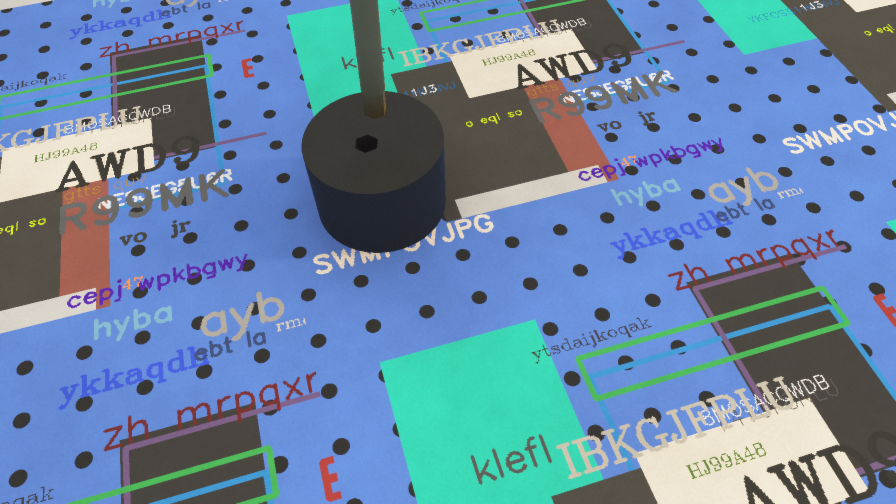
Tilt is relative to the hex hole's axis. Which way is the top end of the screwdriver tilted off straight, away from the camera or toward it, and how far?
Toward the camera, 4 degrees

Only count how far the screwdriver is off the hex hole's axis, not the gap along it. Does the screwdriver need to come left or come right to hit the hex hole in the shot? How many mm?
Left, 4 mm

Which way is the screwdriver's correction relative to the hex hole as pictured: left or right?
Left

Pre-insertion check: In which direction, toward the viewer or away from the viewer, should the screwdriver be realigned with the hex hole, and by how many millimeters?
Toward the viewer, 2 mm
